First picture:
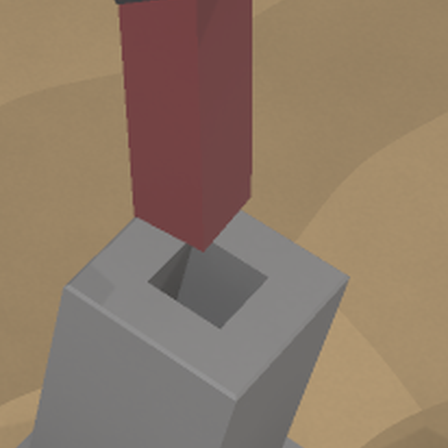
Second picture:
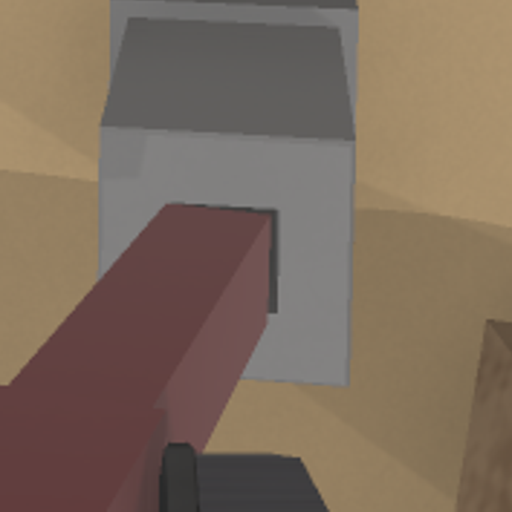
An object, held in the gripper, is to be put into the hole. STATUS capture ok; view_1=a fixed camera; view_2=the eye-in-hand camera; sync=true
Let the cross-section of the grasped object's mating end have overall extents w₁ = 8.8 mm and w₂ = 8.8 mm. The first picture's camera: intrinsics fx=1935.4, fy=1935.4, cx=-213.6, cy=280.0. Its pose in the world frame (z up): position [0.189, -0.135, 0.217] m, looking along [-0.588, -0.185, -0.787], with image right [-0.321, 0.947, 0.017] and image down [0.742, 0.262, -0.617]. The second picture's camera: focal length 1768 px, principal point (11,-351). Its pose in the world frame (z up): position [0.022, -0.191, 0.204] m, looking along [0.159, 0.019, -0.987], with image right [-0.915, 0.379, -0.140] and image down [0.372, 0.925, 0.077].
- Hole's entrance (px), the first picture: (208,279)
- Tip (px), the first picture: (192,207)
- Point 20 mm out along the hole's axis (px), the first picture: (245,157)
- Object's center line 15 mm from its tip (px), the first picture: (189,115)
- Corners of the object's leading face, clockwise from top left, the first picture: (182,163), (251,198), (203,254), (134,217)
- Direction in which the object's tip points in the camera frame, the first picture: [0.19, 0.58, 0.79]
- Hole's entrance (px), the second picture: (224,258)
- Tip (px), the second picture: (216,261)
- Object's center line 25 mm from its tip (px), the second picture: (152,358)
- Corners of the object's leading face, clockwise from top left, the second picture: (166,202), (271,214), (268,321), (163,308)
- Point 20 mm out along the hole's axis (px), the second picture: (218,365)
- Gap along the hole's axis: 9.5 mm
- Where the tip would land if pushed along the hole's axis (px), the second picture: (219,216)
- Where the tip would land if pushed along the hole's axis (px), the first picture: (176,263)
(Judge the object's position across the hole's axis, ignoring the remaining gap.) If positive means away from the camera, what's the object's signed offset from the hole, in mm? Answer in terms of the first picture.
+1.0 mm
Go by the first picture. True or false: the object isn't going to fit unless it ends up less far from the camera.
True
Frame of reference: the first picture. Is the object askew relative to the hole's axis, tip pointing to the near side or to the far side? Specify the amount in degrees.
5 deg to the far side
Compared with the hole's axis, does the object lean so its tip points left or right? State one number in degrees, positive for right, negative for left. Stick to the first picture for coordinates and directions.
11
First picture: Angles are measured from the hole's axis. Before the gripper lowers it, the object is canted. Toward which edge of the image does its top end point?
Left
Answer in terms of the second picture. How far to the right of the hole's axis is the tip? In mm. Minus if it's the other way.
-0.6
